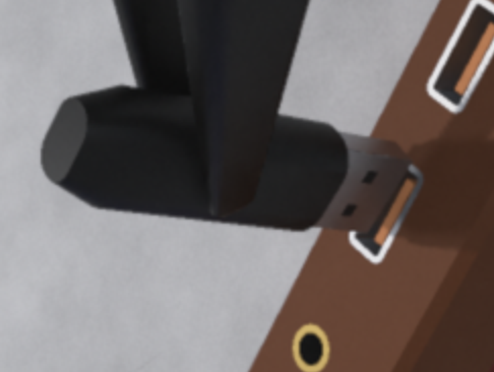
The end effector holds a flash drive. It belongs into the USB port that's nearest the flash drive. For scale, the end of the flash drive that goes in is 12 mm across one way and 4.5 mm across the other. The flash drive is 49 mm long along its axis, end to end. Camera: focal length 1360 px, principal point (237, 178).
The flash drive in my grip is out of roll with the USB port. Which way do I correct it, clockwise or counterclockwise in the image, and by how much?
Counterclockwise, by 5°.
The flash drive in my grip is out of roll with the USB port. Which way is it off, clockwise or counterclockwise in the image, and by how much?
Clockwise, by 5°.
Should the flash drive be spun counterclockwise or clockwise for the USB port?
Counterclockwise
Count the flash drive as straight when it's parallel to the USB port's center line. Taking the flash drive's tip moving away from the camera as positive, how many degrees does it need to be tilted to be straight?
5°
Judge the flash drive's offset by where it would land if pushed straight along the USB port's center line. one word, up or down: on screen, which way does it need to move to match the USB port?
down
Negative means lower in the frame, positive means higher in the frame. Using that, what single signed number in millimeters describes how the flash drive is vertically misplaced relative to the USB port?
+2.6 mm
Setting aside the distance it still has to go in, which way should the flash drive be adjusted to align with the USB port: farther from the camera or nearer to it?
Farther
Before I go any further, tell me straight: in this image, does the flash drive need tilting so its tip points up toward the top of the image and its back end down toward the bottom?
Yes
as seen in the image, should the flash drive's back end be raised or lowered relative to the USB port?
it should be lowered.
